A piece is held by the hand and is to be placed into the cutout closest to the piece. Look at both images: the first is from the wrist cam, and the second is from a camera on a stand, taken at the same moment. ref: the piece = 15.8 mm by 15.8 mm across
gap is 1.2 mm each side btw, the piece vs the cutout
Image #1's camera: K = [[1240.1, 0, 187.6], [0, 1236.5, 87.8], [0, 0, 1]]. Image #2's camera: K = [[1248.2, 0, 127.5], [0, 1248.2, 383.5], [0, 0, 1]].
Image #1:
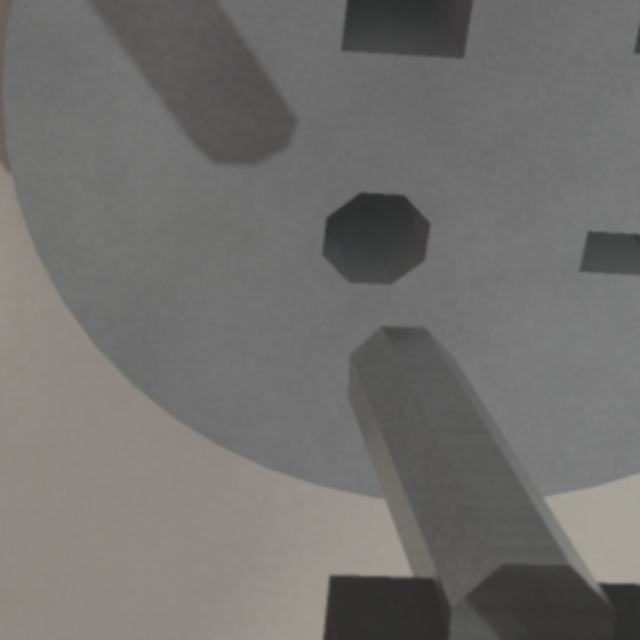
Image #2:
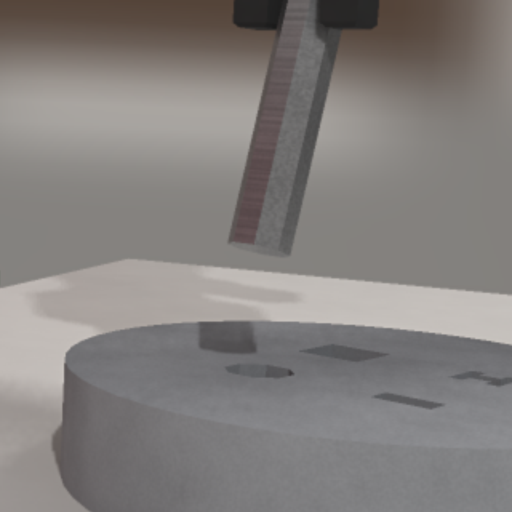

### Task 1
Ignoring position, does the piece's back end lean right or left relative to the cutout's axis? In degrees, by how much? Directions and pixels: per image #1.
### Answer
5.1° right

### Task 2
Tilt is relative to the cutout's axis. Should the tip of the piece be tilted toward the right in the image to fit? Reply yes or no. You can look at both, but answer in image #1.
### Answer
yes

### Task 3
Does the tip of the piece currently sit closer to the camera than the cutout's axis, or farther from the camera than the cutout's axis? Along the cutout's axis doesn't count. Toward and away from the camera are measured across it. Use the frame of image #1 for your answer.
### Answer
Farther

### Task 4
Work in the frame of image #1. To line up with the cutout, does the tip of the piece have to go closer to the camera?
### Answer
Yes

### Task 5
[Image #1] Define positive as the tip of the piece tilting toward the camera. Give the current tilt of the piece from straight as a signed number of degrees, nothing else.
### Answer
-14.7

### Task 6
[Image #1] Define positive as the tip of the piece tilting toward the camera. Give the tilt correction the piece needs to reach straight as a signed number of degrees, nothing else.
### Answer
14.7

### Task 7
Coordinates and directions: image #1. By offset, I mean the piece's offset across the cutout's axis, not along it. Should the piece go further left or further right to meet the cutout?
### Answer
right

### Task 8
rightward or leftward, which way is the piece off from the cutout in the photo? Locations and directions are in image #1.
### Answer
leftward

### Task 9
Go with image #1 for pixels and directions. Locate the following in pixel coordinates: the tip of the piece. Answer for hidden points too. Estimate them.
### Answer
[400, 376]

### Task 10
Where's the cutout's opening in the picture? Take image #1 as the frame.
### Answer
[375, 239]

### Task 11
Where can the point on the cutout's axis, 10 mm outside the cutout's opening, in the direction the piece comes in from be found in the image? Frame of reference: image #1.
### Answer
[383, 269]

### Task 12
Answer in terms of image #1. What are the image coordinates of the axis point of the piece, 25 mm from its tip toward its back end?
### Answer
[435, 446]

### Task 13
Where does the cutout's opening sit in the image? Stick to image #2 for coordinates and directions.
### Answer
[259, 370]

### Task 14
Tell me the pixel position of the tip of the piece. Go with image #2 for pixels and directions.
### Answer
[258, 249]

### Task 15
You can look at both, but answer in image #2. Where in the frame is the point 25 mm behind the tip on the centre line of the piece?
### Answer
[279, 157]

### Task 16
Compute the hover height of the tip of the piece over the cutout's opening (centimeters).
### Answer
3.32

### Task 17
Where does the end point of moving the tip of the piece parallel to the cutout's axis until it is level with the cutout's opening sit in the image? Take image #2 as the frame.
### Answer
[249, 372]

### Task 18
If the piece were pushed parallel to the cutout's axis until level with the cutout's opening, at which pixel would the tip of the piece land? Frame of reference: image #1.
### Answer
[372, 261]
